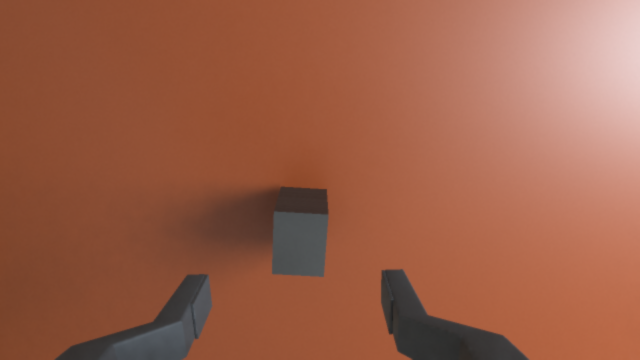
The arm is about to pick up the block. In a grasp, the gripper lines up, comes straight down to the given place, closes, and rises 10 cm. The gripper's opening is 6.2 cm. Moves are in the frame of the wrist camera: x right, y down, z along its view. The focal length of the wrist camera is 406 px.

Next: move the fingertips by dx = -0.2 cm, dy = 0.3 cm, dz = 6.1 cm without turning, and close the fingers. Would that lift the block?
No.
